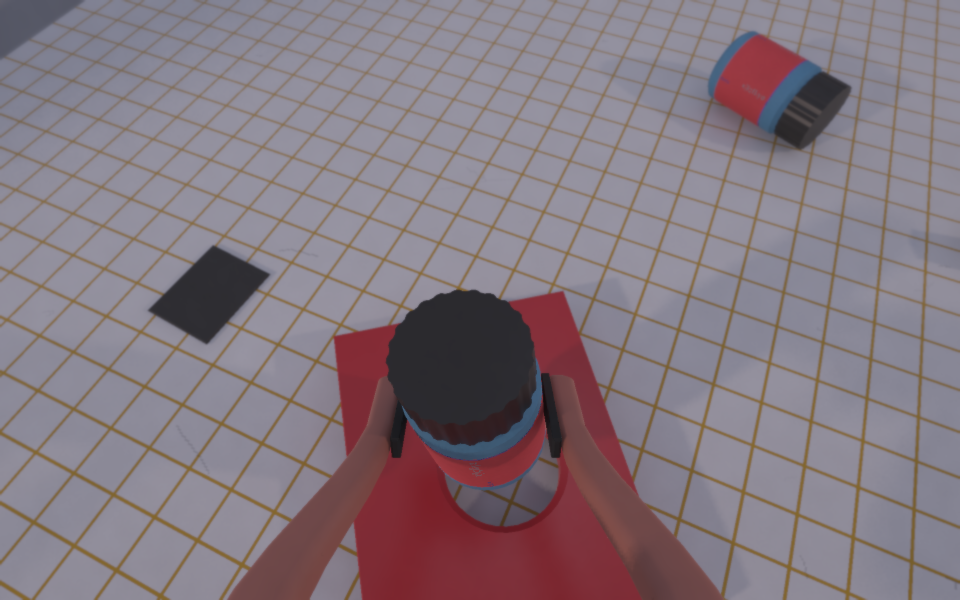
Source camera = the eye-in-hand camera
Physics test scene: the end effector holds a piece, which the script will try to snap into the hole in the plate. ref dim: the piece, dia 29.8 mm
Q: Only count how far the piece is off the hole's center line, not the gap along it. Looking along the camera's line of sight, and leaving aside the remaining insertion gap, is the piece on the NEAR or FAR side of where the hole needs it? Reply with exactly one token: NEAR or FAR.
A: FAR
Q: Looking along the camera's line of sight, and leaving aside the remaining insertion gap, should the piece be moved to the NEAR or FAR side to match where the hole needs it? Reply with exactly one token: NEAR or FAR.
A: NEAR
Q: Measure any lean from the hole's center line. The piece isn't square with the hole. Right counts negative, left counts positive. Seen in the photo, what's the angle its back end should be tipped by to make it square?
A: -7.1°
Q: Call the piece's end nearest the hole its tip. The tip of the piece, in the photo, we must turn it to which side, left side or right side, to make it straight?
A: left
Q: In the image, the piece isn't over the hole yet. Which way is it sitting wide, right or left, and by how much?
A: Left, 4.5 mm
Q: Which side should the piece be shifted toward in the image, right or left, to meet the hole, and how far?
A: Right, 4.5 mm
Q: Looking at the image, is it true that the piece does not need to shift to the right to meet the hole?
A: No
